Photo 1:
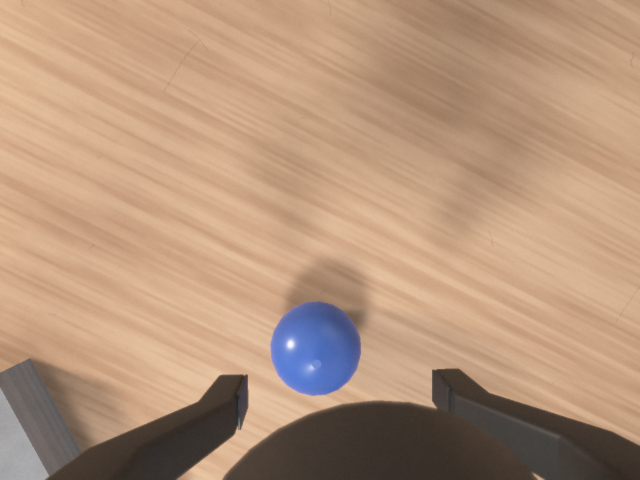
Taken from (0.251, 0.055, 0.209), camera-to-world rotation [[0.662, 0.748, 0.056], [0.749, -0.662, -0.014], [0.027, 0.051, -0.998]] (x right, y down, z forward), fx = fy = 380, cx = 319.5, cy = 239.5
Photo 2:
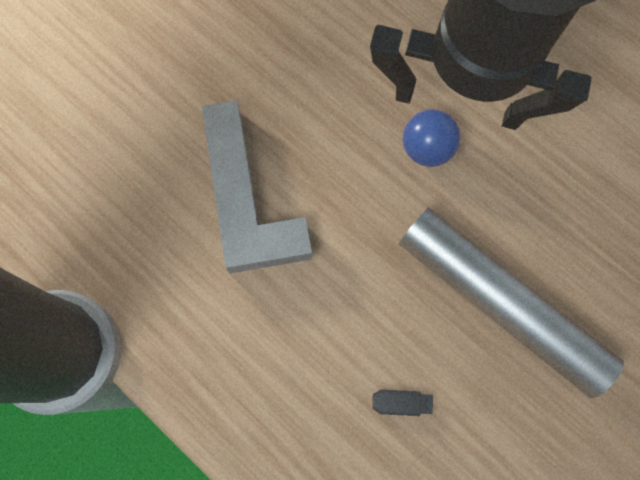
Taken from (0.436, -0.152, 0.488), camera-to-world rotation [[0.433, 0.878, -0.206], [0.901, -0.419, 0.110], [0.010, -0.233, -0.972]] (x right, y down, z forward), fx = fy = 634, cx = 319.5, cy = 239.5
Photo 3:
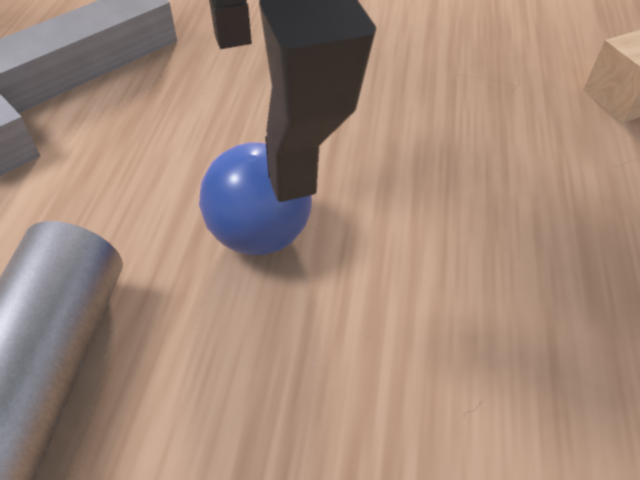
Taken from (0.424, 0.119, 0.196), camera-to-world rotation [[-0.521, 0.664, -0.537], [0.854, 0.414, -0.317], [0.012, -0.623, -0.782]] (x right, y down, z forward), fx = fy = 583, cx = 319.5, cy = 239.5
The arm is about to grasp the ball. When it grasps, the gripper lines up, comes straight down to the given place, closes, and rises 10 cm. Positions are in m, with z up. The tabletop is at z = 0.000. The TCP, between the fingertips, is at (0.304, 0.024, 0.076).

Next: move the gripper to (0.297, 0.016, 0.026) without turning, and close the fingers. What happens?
It's held firmly, and lifts cleanly.

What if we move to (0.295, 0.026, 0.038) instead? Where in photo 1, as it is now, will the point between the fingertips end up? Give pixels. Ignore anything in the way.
(325, 334)

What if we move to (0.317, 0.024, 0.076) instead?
(365, 414)

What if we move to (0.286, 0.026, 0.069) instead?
(313, 342)

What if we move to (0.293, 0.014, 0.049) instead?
(301, 358)

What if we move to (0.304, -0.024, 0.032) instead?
(257, 413)

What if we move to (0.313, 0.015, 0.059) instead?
(337, 401)

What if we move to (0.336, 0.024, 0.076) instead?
(399, 452)

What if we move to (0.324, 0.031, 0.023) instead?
(369, 362)
